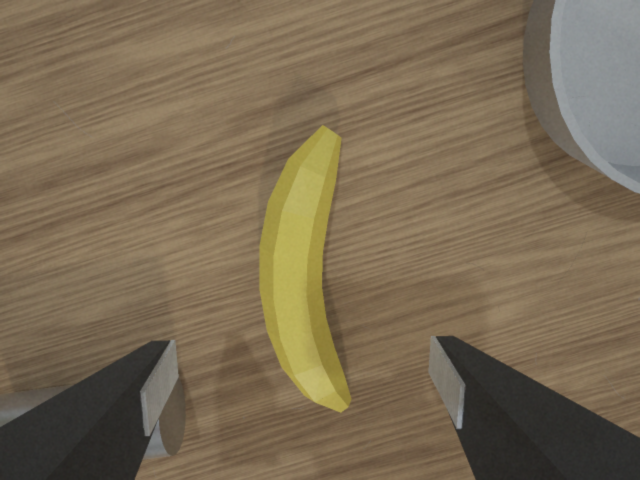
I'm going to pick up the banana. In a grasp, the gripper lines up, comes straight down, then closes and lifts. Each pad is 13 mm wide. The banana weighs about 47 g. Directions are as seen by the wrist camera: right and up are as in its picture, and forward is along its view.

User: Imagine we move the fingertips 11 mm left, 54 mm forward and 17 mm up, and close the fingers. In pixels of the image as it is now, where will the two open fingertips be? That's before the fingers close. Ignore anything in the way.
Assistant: (190, 287) and (375, 285)

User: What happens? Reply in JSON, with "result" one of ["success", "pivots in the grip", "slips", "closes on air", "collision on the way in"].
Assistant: {"result": "success"}

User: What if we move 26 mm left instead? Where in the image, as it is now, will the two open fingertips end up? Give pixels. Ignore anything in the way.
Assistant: (94, 358) and (348, 354)

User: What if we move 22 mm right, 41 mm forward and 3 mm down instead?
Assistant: (262, 339) and (459, 336)
